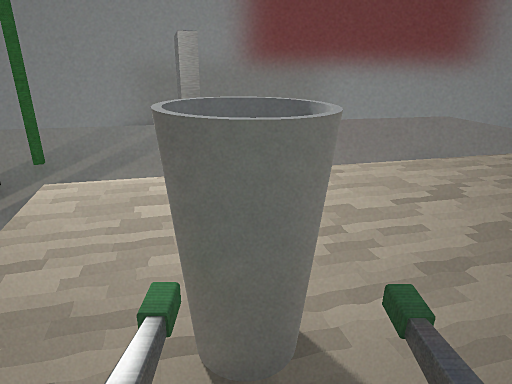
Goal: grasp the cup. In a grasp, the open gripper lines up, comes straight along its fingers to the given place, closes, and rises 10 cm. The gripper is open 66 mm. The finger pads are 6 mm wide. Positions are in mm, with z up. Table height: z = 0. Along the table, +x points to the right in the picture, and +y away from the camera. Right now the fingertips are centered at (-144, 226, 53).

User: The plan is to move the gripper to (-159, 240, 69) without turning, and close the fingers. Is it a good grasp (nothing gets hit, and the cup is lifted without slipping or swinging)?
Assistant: No.

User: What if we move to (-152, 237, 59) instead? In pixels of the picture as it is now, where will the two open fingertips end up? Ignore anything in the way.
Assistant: (162, 259) and (350, 260)

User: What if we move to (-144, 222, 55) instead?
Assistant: (177, 297) and (388, 299)

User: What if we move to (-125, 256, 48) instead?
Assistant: (243, 258) and (401, 260)

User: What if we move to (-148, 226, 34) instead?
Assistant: (173, 338) and (363, 339)
